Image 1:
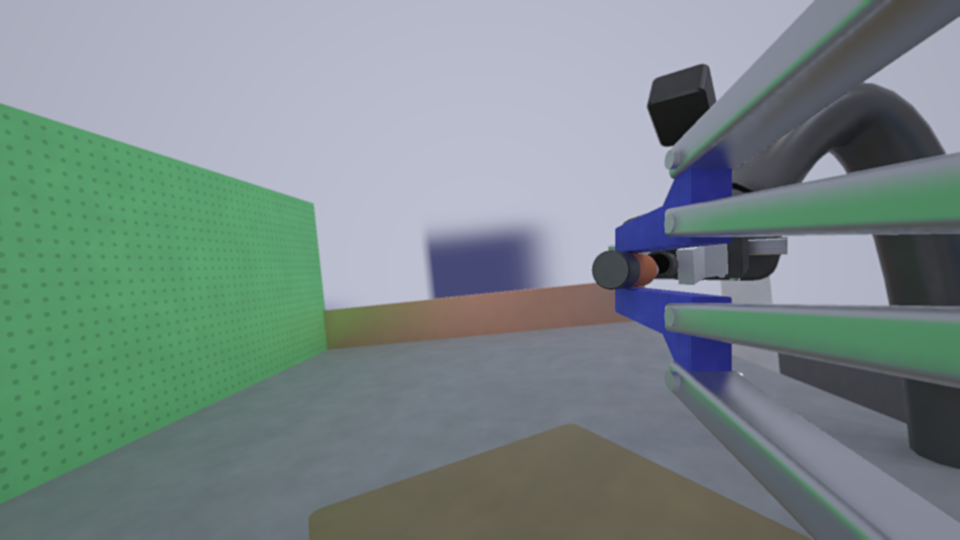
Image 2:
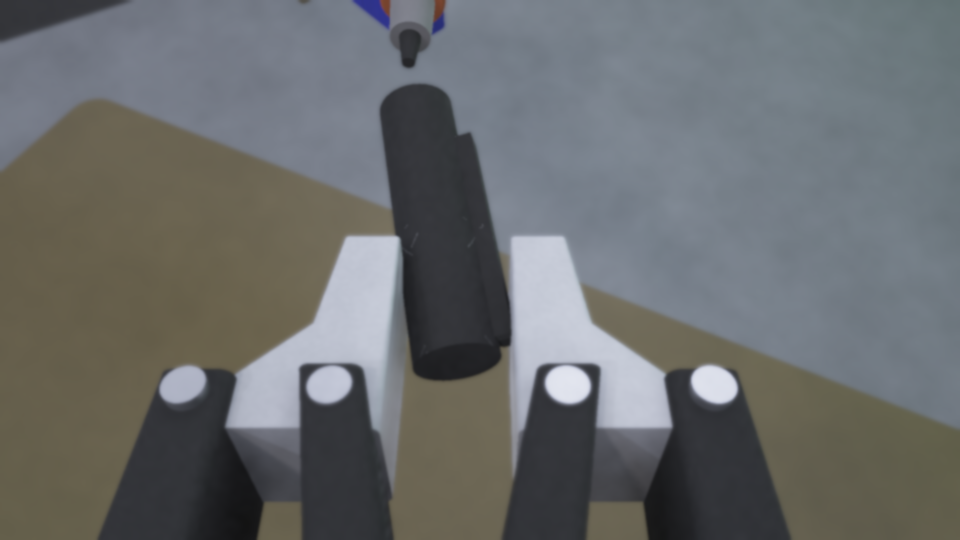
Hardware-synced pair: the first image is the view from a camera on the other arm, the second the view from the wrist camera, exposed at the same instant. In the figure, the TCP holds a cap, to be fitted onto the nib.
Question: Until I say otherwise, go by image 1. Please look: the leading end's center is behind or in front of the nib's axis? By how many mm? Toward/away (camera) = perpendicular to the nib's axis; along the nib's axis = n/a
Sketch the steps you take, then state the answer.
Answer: Image 1: leading end at [657, 264], nib at [653, 269]
Image 2: leading end at [415, 109], nib at [408, 63]
Let g be the gap along the axis, d the offset away from image 1's camera, and s the offset downward in image 1
s ≈ -2.5 mm
In image 1 it looks 1.7 mm out along the axis: 0.29 g - 0.96 d - 0.02 s = 1.7
In image 2 it looks 6.9 mm out along the axis: 0.69 g - 0.12 d + 0.71 s = 6.9
Solving: g = 13.0 mm, d = 2.2 mm
So: 2.2 mm behind

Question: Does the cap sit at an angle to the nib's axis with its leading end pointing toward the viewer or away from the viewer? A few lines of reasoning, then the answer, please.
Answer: Leading end at [657, 264]
30 mm back along its center line: [665, 264]
If it were straight, that would be at [676, 264]
The difference has a component of 11.0 px away from the viewer
At about 2.2 px/mm, that's 11.0 / 2.2 = 5.0 mm
Its rear end leans asin(5.0 / 30) = 10° that way, so its leading end points toward the viewer
So: Toward
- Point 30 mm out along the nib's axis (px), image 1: [673, 269]
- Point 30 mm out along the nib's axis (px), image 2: [398, 205]
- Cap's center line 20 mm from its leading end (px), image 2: [432, 210]
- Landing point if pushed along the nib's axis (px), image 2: [419, 51]
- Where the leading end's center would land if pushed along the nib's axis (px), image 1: [647, 263]

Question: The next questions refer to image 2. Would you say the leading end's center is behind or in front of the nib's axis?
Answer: In front

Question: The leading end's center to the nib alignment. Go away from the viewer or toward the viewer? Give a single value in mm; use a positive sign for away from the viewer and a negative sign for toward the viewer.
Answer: 2.8
